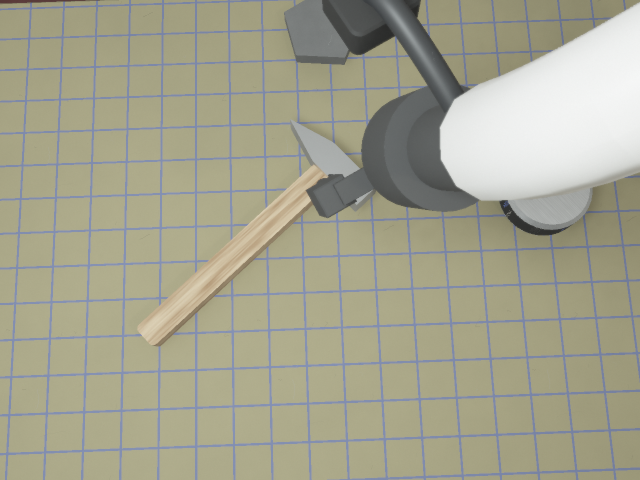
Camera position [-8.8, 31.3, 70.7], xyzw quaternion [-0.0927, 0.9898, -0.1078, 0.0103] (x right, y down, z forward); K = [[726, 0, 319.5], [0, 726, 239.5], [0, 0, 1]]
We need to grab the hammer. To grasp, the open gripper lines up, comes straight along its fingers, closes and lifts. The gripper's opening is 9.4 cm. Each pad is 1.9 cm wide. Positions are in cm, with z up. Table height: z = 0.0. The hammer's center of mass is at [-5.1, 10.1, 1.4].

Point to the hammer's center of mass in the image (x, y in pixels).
[323, 179]
